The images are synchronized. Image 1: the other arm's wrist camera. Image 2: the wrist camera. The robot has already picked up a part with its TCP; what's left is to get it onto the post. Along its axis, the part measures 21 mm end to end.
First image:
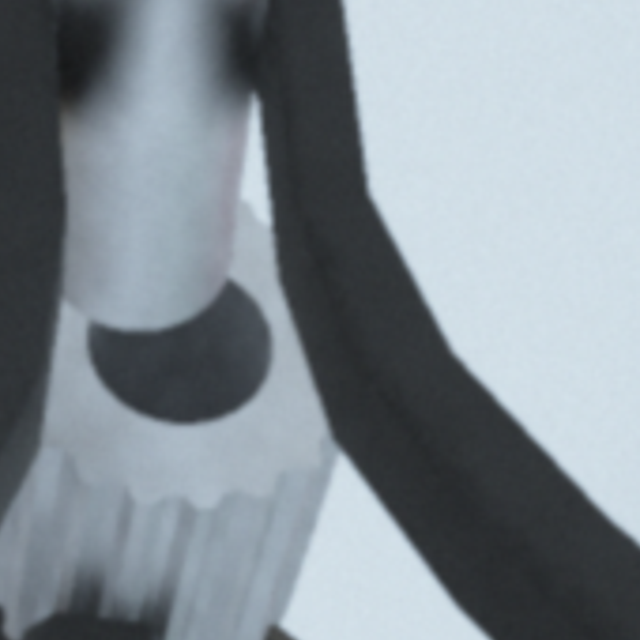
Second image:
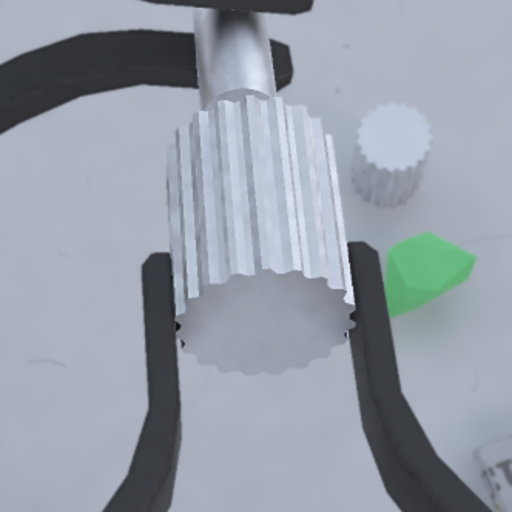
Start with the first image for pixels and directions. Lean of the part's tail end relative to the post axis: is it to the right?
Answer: No

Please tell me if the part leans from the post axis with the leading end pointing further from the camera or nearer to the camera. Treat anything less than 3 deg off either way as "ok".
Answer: ok
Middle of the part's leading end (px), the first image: (180, 342)
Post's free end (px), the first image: (136, 247)
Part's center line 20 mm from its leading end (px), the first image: (137, 532)
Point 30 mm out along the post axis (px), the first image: (111, 544)
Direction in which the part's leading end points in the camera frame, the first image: [0.04, -0.50, -0.86]
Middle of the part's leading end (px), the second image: (249, 157)
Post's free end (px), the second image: (240, 119)
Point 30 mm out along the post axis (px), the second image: (263, 335)
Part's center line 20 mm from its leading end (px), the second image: (263, 313)
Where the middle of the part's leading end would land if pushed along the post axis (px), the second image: (243, 102)
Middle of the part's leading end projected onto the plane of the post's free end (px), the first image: (190, 248)
